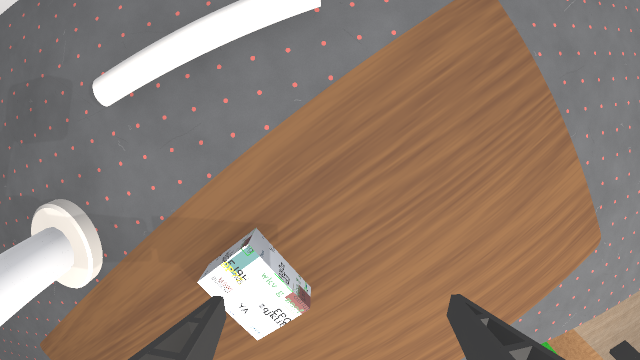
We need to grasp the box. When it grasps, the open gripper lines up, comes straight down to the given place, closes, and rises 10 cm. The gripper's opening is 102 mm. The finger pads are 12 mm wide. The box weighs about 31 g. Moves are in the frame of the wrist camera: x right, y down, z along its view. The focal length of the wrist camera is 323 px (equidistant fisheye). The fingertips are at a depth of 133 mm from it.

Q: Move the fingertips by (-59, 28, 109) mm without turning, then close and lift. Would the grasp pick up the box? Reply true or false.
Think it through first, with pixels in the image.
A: Open fingertips: (195, 283) and (320, 289)
Their height above the table: 19 mm
Way in: clear.
The fingers overlap it by 13 mm from their tips.
Width at the pads: 83 mm
Once gripped, the pads press on it about 25° from head-on.
Weight: about 31 g
Center of mass: (256, 286), 0 mm horizontally from the middle of where it's gripped
The pads can hold that.
Answer: true

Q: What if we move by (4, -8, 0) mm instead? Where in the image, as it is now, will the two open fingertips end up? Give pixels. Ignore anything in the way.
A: (231, 291) and (458, 288)
